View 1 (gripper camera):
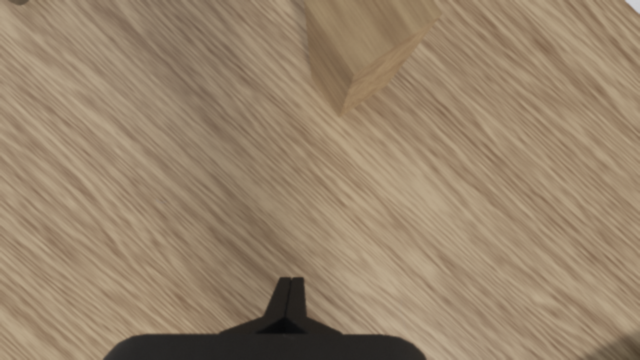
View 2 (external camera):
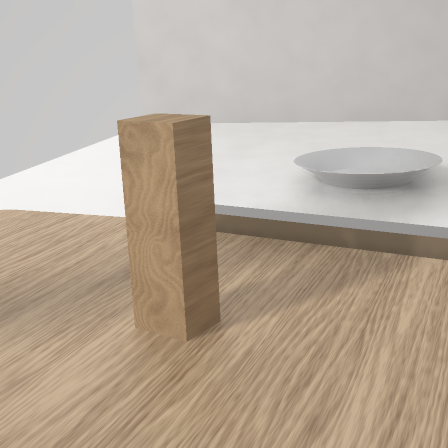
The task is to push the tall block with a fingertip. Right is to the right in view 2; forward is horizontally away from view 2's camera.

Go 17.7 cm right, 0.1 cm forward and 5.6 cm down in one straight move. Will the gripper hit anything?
Yes.
